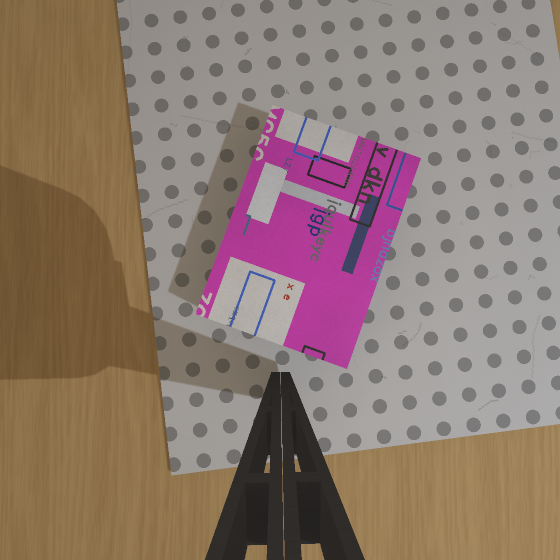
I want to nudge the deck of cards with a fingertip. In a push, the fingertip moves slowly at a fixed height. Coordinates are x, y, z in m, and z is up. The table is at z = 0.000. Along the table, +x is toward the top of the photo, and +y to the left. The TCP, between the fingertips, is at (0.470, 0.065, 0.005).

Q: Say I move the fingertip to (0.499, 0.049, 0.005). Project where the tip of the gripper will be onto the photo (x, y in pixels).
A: (317, 320)

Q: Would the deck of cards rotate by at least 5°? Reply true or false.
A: true
